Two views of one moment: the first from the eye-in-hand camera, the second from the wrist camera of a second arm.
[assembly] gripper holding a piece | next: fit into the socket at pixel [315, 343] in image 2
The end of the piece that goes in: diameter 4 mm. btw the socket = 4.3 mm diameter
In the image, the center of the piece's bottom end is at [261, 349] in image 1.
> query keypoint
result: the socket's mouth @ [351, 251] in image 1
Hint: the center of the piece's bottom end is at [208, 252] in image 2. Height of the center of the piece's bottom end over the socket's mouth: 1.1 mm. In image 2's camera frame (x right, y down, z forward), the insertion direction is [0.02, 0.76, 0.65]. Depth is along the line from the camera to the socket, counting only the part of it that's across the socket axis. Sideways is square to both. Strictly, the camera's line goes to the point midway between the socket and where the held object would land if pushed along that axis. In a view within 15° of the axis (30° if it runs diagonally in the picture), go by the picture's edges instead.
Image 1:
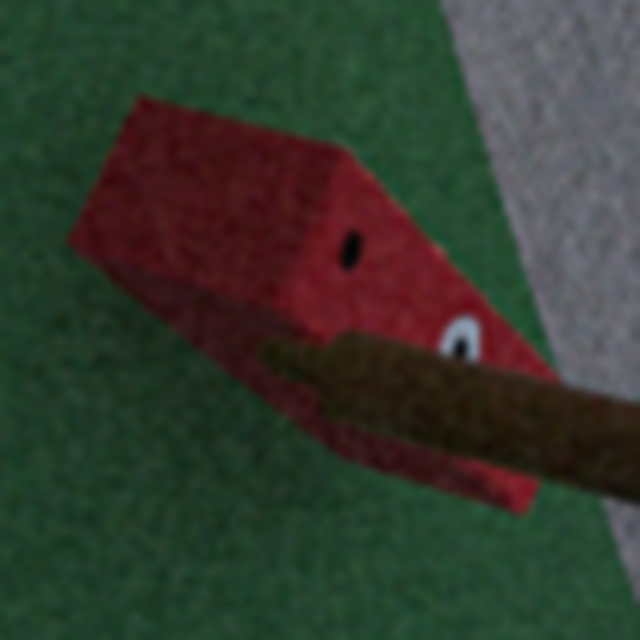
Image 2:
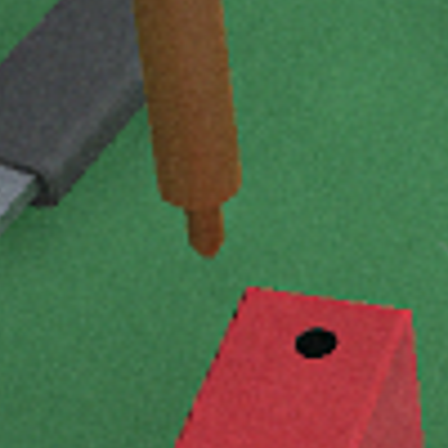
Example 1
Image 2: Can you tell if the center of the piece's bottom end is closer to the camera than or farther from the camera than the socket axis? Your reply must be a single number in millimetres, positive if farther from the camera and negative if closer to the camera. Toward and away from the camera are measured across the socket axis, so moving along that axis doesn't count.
15

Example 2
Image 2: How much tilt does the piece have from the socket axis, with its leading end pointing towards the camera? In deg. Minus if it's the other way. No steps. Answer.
3

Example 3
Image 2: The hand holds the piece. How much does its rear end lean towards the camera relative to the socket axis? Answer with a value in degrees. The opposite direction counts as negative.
-3

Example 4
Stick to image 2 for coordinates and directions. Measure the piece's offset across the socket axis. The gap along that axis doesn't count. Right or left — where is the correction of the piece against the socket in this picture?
Right

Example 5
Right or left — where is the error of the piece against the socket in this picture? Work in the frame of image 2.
Left
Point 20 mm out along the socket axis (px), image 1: [525, 296]
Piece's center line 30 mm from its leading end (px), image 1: [534, 427]
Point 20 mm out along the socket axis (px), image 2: [298, 201]
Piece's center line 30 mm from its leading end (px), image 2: [180, 25]
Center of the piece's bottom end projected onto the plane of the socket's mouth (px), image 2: [209, 260]
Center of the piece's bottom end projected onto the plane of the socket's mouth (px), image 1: [252, 346]

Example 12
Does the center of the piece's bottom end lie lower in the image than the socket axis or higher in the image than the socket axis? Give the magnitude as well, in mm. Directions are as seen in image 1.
Lower, 12 mm

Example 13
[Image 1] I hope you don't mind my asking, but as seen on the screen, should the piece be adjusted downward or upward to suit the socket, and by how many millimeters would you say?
Upward, 12 mm
